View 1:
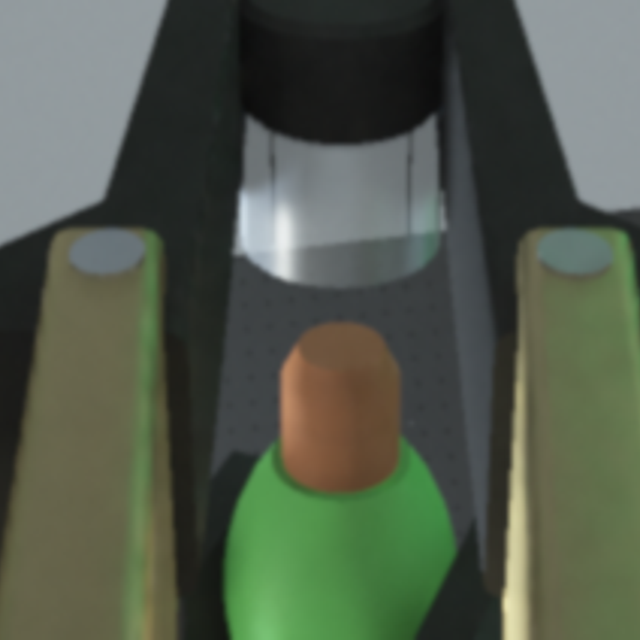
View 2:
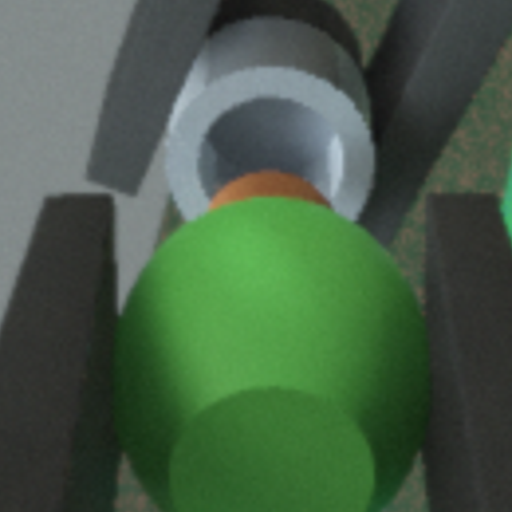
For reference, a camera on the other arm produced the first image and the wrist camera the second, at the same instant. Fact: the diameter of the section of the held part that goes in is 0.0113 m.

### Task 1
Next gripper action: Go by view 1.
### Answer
It's lined up and straight, so push it straight in.
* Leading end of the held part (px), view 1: (341, 346)
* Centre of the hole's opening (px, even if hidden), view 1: (341, 236)
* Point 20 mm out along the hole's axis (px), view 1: (341, 424)
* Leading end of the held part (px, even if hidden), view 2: (270, 219)
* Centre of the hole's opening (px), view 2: (270, 164)
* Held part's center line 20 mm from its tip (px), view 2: (270, 332)
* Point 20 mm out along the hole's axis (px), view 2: (270, 264)
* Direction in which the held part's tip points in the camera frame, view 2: [0.00, -0.38, 0.93]
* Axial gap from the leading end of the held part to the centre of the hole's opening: 11.5 mm
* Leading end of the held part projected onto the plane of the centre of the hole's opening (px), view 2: (270, 164)
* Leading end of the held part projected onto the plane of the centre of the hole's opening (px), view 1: (341, 236)
